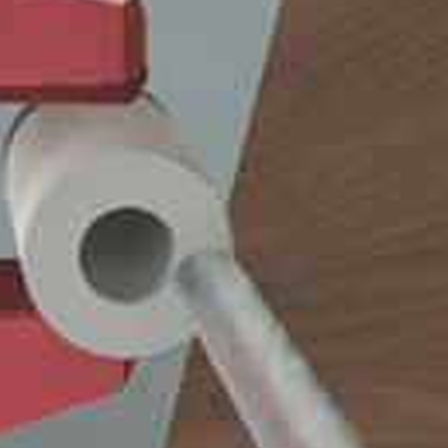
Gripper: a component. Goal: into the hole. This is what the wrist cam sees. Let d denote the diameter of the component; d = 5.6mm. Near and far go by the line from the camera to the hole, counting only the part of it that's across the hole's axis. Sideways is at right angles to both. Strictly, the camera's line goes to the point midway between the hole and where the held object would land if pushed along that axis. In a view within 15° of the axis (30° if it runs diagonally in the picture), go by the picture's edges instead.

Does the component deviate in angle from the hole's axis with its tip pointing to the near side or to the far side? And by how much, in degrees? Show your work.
Tip at (208, 281)
30 mm back along its center line: (262, 369)
If it were straight, that would be at (263, 392)
The difference has a component of 20.8 px to the near side
At about 14.03 px/mm, that's 20.8 / 14.03 = 1.5 mm
Its back end leans asin(1.5 / 30) = 3° that way, so its tip points to the far side
Answer: 3 deg to the far side
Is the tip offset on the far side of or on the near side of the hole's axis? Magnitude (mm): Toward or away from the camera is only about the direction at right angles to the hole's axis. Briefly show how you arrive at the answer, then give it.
Tip at (208, 281), hole at (128, 255)
Gap along the axis ≈ 2.7 mm
Pushed straight in, it lands at (203, 273)
Its miss has a component of 46.3 px to the far side
Scale that way ≈ 11.93 px/mm
Offset = 46.3 / 11.93 = 3.9 mm
Answer: 3.9 mm to the far side
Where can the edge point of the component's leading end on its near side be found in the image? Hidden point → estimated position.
(194, 250)
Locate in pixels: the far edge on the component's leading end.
(221, 312)
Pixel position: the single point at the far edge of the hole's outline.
(148, 299)
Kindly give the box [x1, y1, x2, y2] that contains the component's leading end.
[173, 247, 242, 315]
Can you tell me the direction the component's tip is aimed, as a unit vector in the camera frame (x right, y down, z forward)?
[-0.02, -0.10, 0.99]
